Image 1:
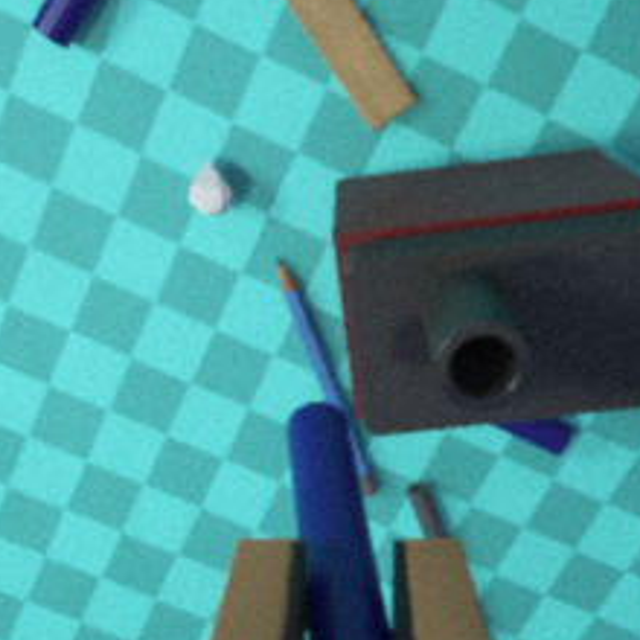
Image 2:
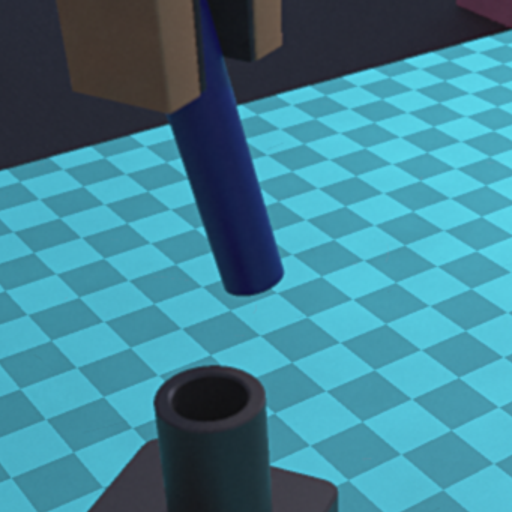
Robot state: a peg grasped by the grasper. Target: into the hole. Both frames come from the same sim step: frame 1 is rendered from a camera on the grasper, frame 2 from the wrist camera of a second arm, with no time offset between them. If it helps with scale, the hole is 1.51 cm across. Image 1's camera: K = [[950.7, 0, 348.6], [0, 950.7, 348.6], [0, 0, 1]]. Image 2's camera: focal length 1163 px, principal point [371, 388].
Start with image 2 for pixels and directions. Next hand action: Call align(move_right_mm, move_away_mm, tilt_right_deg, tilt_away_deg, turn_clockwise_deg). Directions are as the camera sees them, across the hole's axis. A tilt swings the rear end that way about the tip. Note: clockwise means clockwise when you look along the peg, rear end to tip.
align(-10.9, -37.8, 12, 0, 0)
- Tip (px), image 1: [316, 427]
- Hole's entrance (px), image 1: [484, 368]
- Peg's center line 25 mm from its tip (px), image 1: [328, 498]
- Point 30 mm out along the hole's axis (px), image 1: [505, 426]
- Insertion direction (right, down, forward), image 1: [0.00, -0.35, 0.94]
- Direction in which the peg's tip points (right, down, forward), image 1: [-0.12, -0.50, 0.86]
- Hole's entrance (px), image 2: [209, 396]
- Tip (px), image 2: [253, 278]
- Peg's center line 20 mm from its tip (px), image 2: [229, 199]
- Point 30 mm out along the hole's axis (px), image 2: [197, 263]
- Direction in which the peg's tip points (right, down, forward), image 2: [0.19, 0.77, 0.61]
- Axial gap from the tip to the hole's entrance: 3.2 mm
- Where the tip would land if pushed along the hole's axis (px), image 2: [254, 290]
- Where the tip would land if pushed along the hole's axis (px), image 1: [317, 421]
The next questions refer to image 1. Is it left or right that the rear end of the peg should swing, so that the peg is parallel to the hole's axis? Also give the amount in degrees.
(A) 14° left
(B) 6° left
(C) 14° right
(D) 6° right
B
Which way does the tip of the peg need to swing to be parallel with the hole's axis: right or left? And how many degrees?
6° right
